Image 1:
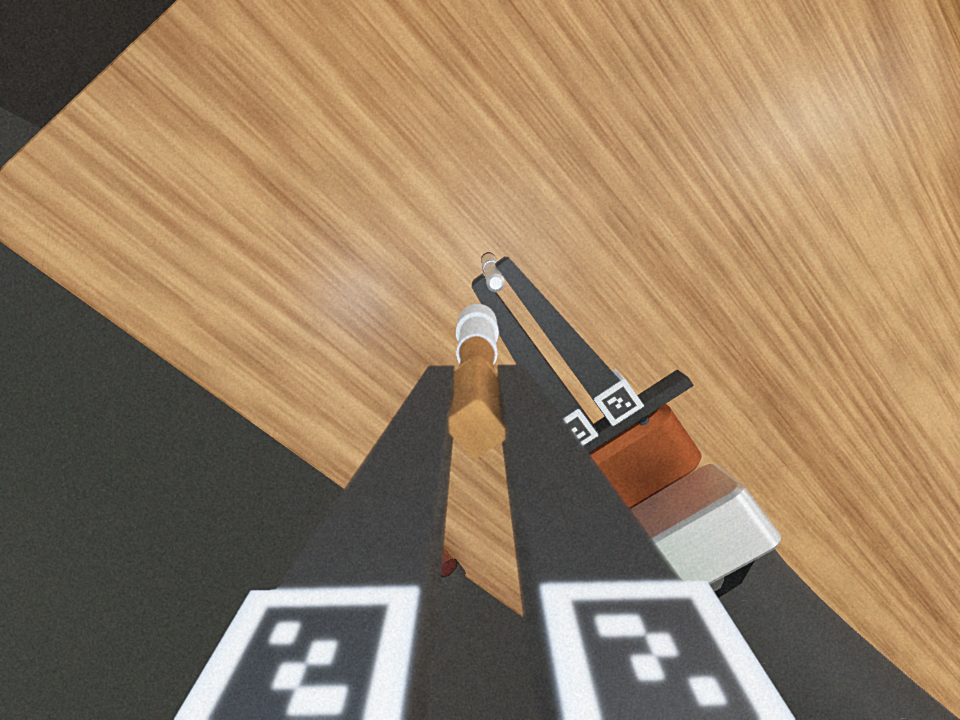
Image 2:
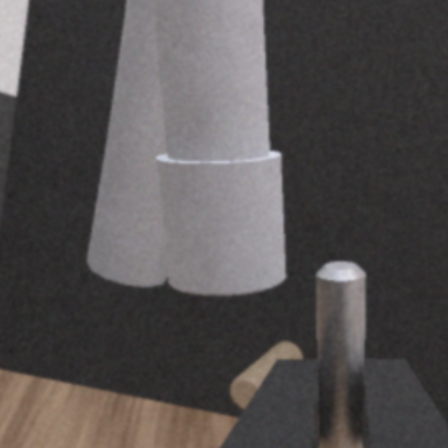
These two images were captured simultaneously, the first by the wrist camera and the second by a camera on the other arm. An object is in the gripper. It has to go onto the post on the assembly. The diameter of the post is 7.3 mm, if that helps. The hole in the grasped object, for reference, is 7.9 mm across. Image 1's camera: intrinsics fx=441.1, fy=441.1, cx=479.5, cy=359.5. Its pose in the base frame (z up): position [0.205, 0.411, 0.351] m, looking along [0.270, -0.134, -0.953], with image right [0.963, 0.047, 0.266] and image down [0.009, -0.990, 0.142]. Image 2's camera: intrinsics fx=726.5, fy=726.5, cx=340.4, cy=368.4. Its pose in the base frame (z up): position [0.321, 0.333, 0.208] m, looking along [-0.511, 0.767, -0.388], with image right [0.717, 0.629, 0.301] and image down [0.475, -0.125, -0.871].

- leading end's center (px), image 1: x=477, y=322
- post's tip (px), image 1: x=495, y=283
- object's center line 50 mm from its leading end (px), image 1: x=476, y=361
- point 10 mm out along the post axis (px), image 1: x=496, y=287
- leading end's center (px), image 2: x=227, y=279
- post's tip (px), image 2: x=340, y=265
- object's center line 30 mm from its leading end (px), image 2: x=210, y=42
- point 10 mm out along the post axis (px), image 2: x=340, y=198
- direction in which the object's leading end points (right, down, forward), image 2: [0.01, 0.92, 0.38]
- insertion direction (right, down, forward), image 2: [0.00, 0.92, 0.38]
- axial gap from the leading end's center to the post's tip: 0.2 mm
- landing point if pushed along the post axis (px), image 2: x=228, y=281
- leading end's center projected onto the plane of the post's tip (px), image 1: x=477, y=322

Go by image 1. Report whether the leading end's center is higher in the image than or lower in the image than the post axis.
lower

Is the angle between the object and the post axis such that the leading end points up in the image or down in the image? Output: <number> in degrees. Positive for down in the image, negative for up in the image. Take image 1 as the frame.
0

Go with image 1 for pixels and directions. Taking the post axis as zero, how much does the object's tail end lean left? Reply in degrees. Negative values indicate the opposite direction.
0

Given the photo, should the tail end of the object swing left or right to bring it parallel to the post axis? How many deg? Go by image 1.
0°
